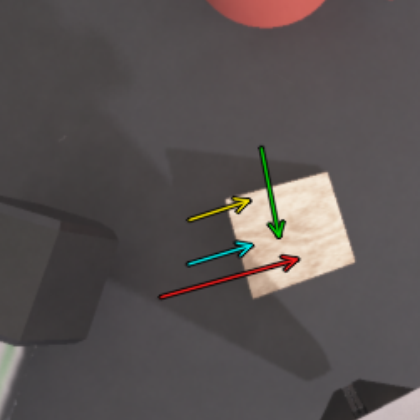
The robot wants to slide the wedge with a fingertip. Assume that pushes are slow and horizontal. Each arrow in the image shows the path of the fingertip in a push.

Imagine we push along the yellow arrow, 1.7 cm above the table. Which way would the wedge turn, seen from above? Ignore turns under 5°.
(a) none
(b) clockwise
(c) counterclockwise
b
